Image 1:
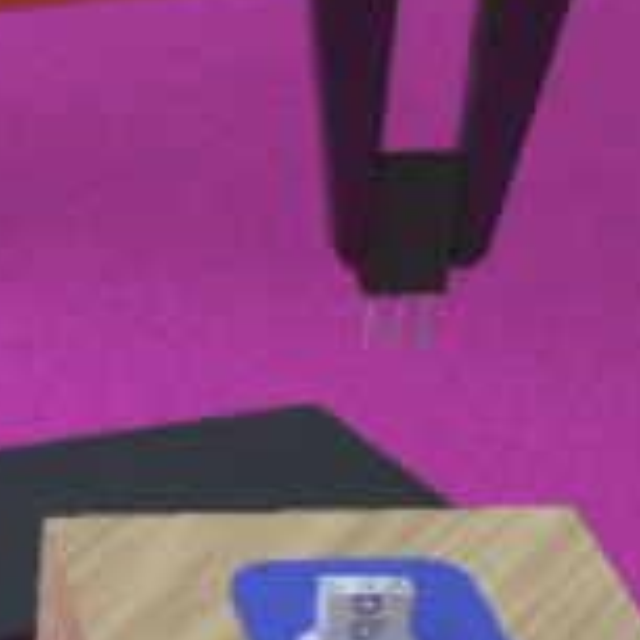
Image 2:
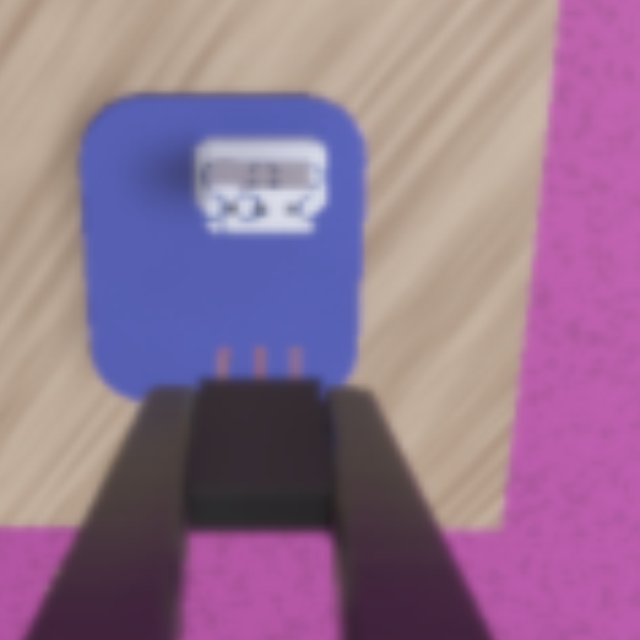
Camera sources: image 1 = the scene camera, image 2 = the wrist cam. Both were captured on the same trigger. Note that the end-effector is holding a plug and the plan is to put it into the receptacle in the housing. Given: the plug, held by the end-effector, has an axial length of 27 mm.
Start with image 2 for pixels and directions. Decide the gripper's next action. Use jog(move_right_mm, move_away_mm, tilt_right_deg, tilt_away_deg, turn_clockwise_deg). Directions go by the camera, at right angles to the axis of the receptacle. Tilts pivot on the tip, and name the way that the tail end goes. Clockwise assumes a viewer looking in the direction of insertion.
jog(0.0, 0.0, 0, 0, 0)
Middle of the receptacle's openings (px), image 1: (366,584)
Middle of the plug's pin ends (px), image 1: (394,351)
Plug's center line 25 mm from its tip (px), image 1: (414,170)
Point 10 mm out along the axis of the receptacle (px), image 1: (374,518)
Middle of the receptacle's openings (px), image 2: (260,209)
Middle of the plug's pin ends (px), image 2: (259,351)
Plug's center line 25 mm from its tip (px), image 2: (260,500)
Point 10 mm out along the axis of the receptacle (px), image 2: (260,245)
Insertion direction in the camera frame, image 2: [-0.04, -0.53, 0.85]
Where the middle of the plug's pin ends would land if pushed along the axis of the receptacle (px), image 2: (260,209)
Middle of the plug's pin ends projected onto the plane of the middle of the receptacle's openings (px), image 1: (366,584)
